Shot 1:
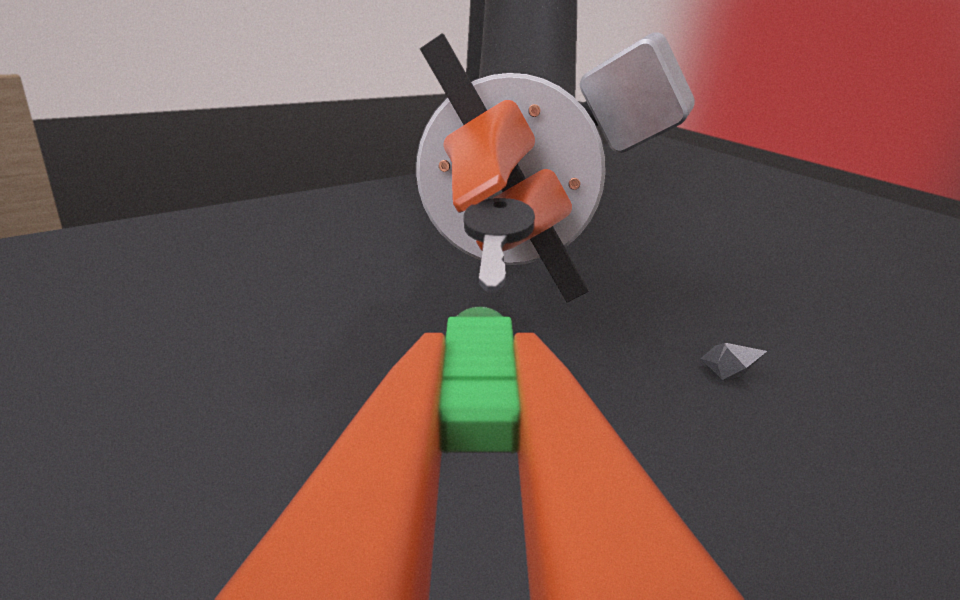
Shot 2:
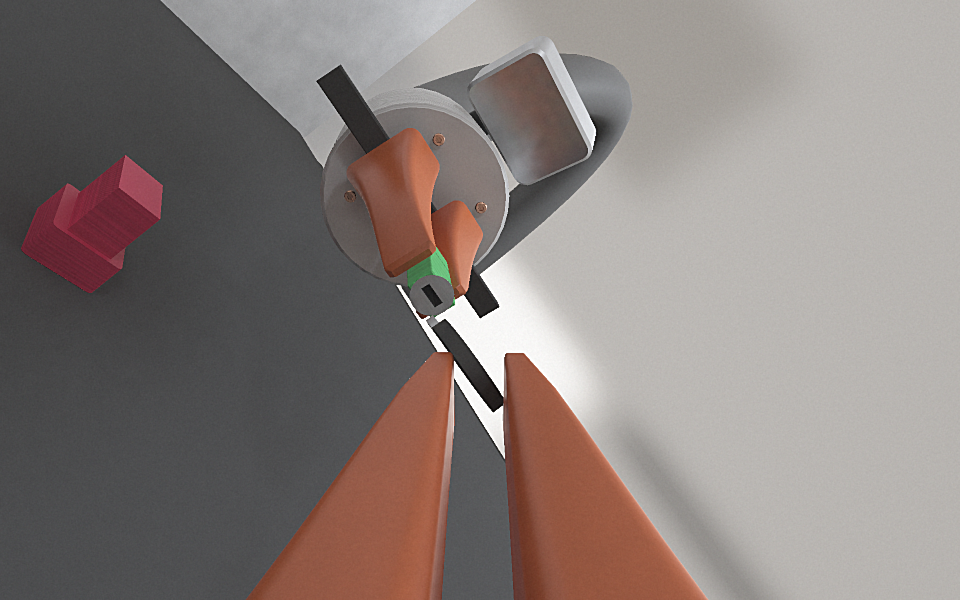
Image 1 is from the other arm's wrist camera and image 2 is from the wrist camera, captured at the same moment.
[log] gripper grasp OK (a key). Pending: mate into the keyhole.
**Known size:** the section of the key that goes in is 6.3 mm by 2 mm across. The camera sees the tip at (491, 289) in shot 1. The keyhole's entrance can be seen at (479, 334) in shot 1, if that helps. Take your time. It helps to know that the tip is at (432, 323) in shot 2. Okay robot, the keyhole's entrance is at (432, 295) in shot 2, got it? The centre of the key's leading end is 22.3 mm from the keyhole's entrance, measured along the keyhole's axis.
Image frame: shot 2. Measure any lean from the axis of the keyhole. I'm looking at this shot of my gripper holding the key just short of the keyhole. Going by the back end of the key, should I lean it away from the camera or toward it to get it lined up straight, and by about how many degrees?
Away from the camera, 11°
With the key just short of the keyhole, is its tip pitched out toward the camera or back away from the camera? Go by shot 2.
Back away from the camera
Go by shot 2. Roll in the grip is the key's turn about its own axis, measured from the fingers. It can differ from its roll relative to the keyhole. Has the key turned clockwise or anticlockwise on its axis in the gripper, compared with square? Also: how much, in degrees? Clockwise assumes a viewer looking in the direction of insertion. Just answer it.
33° anticlockwise
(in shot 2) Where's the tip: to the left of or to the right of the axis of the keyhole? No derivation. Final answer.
left
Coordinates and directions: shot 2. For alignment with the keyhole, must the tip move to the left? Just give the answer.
no
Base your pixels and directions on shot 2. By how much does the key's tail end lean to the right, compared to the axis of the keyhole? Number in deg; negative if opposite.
11
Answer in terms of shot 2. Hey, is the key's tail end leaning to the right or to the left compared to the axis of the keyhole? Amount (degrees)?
11° right
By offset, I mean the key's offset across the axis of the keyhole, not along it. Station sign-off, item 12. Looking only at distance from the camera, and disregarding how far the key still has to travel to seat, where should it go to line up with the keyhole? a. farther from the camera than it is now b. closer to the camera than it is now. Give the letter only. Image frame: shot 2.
a
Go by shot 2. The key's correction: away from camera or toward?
Away from the camera.
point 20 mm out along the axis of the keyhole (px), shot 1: (479, 295)
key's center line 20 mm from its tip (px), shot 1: (496, 242)
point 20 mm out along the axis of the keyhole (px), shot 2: (436, 329)
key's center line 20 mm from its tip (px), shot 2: (453, 347)
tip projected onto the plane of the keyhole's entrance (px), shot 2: (428, 286)
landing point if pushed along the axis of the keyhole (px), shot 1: (493, 332)
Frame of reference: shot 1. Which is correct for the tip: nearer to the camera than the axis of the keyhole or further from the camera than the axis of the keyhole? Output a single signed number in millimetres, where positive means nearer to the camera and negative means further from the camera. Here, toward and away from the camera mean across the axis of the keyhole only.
0.5
